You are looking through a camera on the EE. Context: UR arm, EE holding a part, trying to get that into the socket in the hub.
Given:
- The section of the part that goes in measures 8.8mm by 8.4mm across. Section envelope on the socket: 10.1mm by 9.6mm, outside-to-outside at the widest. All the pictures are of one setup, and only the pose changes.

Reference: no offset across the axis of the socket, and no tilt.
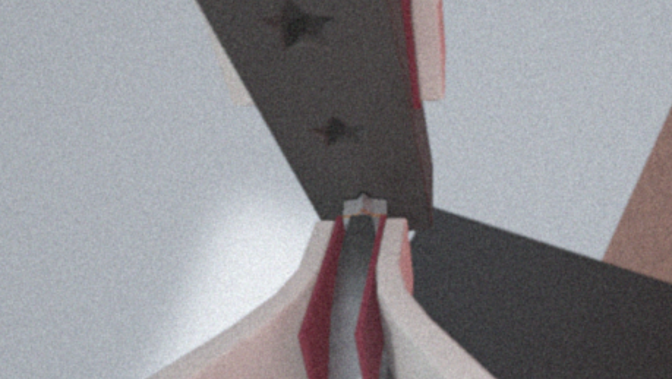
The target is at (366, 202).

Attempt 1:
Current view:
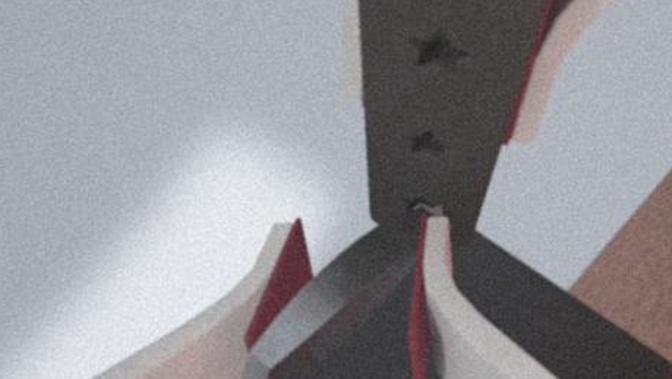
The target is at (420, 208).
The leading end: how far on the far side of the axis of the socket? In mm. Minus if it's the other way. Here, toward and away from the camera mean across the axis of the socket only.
-2

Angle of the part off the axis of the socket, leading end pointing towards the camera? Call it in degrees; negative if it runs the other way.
-28

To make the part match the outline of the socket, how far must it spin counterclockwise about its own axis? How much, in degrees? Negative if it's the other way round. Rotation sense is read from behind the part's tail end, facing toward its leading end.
+6
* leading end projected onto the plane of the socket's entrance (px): (436, 209)

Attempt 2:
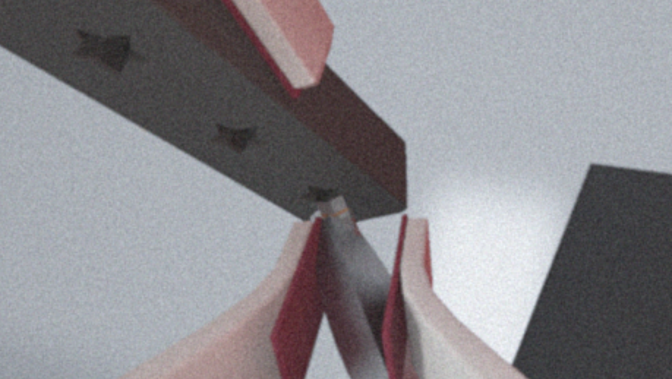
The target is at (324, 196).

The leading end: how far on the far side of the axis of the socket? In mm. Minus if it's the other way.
+1

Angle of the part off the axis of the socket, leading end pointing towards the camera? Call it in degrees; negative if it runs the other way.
-12

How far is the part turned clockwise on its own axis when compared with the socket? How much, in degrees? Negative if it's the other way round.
-4
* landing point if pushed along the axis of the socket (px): (330, 199)

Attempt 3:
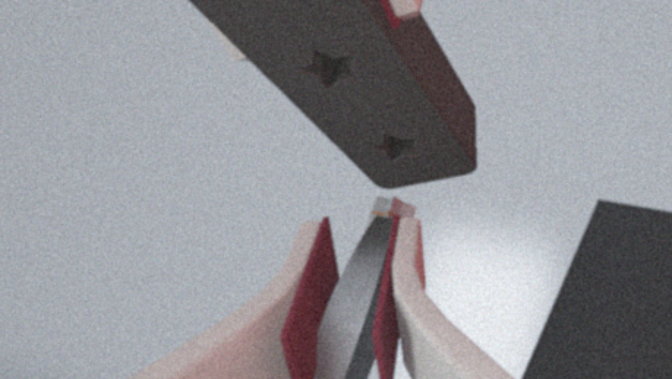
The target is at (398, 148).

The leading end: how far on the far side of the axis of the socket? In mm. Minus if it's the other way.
+5

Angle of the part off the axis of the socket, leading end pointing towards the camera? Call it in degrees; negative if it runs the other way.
+10

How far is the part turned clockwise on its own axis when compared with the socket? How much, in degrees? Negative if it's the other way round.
+18
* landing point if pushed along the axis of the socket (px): (399, 160)

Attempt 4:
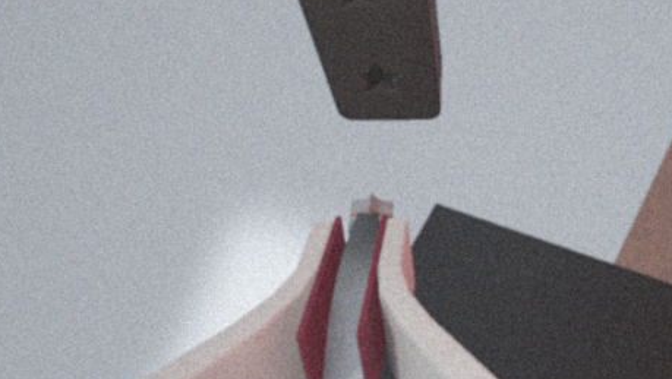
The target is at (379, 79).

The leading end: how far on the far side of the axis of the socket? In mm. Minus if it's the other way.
+4

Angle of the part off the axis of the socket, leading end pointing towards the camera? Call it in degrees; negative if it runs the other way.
-2

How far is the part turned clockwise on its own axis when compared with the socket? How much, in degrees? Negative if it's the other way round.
+2
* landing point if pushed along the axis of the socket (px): (381, 91)

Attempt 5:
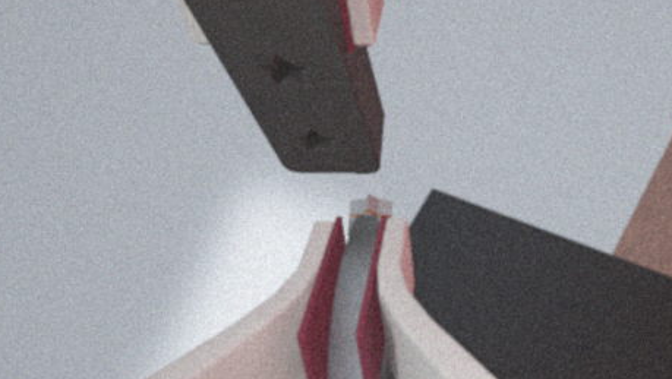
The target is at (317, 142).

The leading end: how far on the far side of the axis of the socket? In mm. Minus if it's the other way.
-14

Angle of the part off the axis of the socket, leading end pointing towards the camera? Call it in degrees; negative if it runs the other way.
0

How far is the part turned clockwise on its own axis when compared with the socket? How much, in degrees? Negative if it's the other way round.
0
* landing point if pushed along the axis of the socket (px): (380, 118)

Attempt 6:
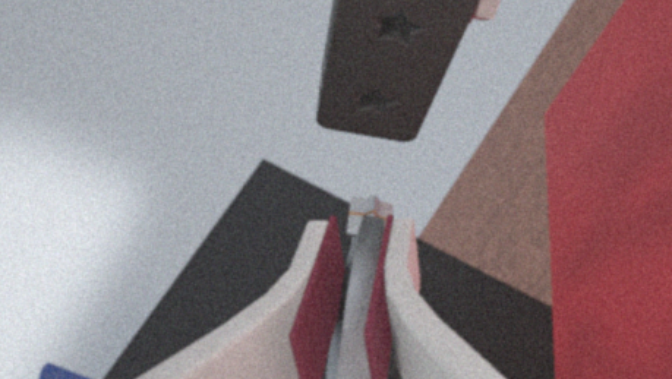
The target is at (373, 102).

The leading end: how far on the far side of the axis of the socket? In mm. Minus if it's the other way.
-4

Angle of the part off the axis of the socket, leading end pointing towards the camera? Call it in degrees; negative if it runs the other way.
+2

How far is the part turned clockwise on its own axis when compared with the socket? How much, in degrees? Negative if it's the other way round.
+1
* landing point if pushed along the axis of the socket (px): (379, 93)

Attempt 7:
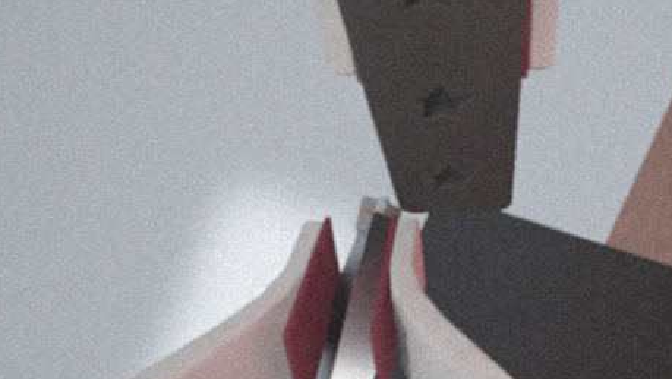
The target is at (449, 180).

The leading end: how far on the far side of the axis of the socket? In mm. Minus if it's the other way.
+10

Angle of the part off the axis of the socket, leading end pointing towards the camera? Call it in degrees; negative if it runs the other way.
-7

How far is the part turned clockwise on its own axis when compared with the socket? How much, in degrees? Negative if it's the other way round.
+28
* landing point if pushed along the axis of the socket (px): (380, 200)
